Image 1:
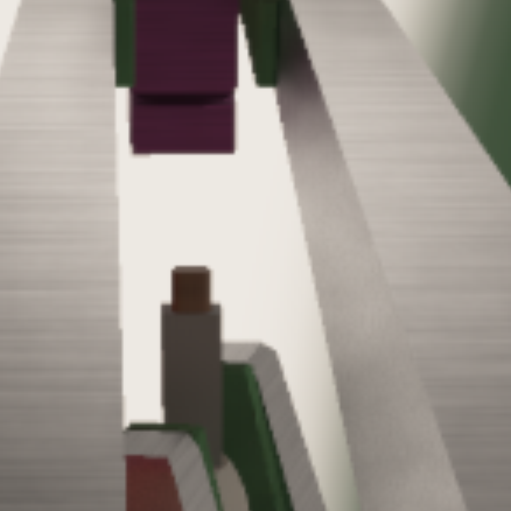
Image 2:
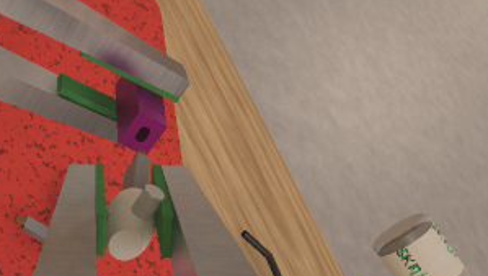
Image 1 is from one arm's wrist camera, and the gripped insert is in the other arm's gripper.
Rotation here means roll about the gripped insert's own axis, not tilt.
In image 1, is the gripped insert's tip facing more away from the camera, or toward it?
toward
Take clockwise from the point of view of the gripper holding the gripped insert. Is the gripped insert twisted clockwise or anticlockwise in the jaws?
clockwise
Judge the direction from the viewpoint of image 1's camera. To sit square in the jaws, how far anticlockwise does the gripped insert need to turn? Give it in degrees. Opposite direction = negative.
-27
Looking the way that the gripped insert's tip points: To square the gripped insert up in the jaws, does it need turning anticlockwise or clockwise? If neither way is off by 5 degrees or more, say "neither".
anticlockwise
